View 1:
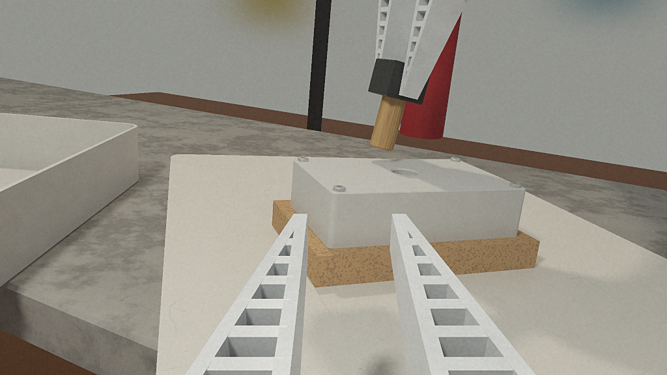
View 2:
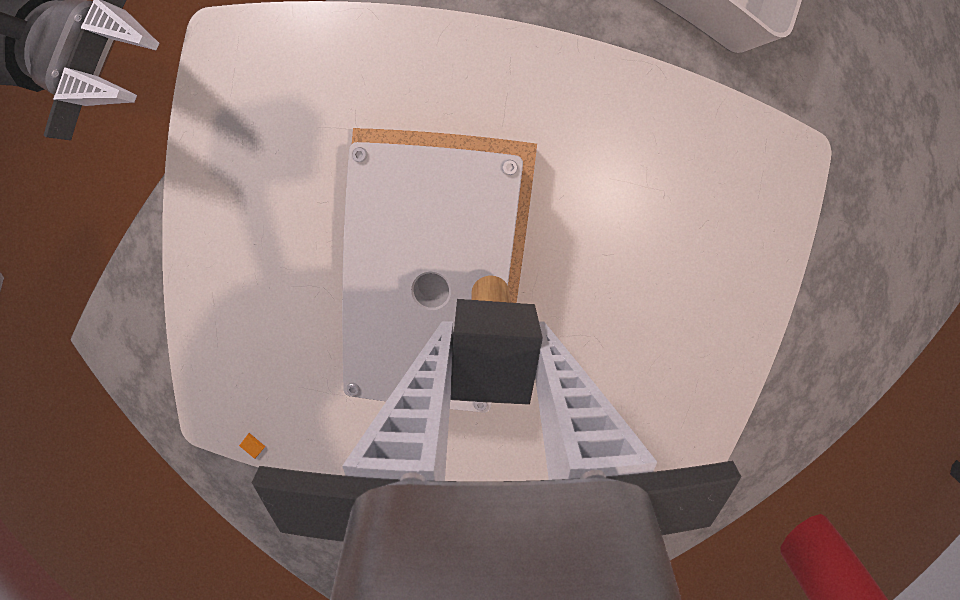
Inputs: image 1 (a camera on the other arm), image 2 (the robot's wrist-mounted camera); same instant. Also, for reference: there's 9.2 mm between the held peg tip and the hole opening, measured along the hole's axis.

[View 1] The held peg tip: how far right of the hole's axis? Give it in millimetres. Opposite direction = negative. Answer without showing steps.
-17

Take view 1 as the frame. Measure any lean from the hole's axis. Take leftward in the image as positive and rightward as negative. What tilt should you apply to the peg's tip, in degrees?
-8°

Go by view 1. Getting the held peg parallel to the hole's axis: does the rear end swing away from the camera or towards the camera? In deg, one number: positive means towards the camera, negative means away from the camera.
+6

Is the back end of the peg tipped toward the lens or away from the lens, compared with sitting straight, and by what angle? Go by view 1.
Away from the lens, 6°

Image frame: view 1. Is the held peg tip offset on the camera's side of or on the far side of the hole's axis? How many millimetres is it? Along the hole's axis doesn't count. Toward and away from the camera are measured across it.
far side, 21 mm

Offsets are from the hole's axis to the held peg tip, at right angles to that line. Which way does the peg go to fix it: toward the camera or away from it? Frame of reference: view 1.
Toward the camera, 21 mm.

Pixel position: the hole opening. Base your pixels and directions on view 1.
[405, 171]

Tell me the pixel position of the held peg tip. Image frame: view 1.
[381, 148]

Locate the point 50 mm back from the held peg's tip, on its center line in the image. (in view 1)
[401, 73]

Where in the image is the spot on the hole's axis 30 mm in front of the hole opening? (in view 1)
[411, 124]

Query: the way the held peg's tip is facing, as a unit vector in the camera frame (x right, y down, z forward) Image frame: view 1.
[-0.24, 0.95, 0.18]

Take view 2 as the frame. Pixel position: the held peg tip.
[490, 291]

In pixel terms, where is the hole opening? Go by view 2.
[431, 291]

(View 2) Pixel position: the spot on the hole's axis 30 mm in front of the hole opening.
[422, 313]

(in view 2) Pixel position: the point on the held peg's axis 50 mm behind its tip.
[493, 360]

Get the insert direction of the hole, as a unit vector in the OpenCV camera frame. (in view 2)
[0.01, -0.30, 0.95]

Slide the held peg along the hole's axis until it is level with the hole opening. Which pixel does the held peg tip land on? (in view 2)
[490, 285]

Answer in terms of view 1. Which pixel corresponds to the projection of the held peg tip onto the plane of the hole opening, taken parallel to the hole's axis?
[379, 161]

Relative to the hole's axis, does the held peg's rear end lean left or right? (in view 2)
right

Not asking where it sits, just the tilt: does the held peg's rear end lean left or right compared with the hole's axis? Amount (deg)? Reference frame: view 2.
right, 2 deg
